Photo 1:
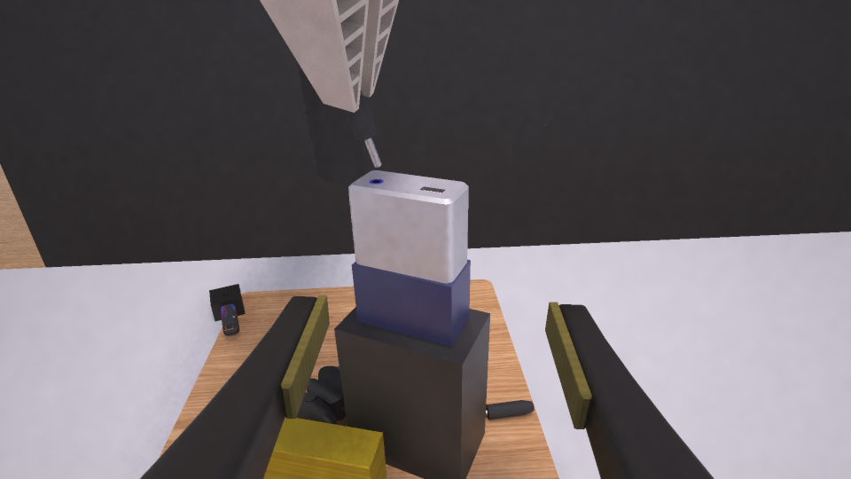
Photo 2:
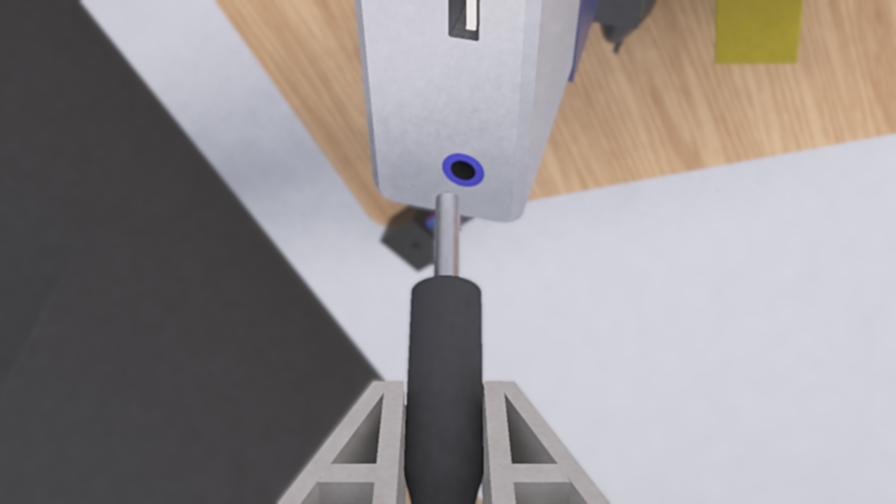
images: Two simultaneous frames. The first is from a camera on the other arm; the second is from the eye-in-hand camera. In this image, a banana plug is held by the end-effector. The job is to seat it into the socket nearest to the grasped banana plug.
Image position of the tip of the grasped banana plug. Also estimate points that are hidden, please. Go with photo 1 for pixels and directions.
[378, 165]
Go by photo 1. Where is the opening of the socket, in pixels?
[376, 181]
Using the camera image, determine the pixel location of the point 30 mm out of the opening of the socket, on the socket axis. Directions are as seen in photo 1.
[372, 124]
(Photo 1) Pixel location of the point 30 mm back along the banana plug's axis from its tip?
[357, 112]
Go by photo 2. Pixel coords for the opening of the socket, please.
[463, 170]
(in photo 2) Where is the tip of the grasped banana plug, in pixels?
[447, 196]
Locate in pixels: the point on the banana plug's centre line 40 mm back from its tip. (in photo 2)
[444, 435]
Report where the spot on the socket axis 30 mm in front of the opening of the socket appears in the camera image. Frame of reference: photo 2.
[407, 303]
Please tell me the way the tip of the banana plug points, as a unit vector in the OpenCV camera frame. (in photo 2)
[0.01, -0.83, 0.55]
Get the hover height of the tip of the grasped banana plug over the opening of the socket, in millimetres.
8.8 mm
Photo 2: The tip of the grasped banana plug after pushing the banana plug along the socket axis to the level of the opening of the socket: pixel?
[462, 161]
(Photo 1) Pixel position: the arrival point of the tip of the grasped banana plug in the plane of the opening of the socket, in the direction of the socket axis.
[379, 182]
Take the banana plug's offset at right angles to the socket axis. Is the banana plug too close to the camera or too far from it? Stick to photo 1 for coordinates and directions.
Too close
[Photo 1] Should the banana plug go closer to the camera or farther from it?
Farther
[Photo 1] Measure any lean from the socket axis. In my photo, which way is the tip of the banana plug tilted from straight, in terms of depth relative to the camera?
Away from the camera
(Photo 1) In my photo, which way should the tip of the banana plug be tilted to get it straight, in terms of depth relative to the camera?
Toward the camera
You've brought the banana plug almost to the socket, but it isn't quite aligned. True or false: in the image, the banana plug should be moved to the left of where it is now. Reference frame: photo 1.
True
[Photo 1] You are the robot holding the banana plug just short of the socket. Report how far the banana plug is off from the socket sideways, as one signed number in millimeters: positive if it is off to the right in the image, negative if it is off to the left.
+1.7 mm
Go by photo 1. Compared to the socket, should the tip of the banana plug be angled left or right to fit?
Left.
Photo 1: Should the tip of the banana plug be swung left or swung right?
It should be swung left.
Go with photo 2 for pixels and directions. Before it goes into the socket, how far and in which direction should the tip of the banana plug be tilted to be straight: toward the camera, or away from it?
4° away from the camera
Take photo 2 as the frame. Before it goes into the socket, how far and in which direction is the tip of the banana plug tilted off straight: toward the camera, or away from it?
4° toward the camera
